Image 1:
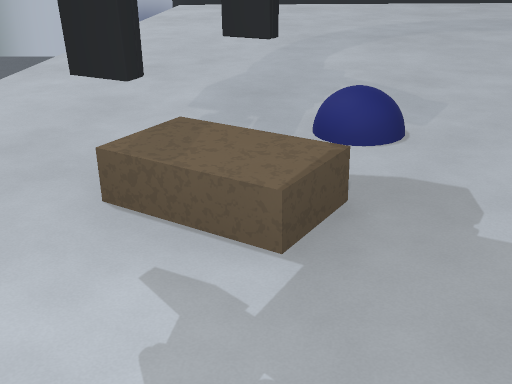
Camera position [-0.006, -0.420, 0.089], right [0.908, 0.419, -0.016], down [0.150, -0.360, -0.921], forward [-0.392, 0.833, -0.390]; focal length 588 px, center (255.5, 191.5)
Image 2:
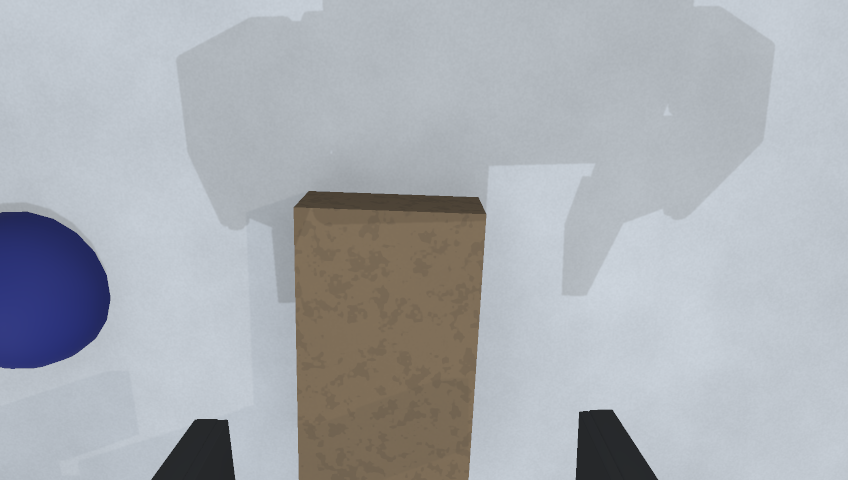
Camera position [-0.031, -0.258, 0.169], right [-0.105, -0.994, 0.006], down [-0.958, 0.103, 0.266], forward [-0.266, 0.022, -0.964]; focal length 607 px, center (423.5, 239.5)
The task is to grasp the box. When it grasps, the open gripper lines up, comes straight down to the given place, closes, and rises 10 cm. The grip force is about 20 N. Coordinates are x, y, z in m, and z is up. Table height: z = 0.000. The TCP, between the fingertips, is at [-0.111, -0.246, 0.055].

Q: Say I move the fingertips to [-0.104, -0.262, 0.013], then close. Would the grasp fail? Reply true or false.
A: true

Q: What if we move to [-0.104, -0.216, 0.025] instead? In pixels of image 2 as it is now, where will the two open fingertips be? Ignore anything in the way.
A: [150, 378] and [432, 371]

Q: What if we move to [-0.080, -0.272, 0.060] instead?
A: [325, 326] and [705, 317]

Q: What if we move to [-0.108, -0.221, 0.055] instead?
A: [114, 462] and [457, 454]

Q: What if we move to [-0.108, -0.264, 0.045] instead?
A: [318, 417] and [639, 410]
